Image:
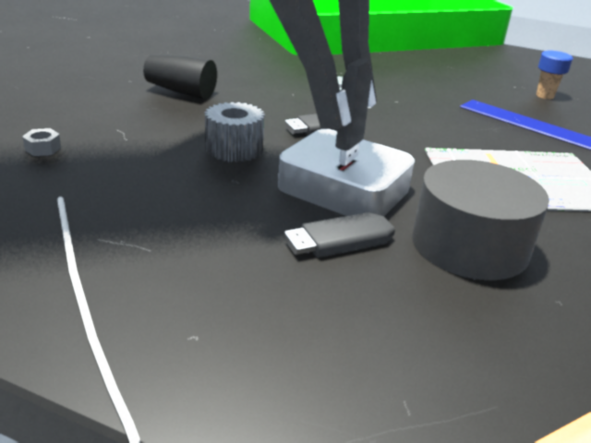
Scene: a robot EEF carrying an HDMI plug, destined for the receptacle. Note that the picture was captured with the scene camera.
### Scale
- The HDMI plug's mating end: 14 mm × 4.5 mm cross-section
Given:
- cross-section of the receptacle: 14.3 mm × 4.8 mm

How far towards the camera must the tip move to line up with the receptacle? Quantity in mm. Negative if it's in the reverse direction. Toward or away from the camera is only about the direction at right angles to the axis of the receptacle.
1.6
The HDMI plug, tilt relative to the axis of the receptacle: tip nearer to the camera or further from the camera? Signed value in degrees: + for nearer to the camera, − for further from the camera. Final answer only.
-1
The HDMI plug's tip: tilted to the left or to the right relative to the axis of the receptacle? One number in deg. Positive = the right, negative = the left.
0
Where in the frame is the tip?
[347, 159]
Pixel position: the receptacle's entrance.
[345, 164]
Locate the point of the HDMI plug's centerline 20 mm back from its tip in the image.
[352, 122]
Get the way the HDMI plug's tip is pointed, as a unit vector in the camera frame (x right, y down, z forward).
[-0.06, 0.84, 0.55]
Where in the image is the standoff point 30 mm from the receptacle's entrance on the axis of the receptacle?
[353, 107]
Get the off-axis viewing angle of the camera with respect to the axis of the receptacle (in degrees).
64
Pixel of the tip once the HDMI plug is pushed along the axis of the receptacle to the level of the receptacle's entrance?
[347, 163]
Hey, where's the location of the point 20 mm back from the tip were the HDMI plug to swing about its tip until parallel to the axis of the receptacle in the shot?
[352, 121]
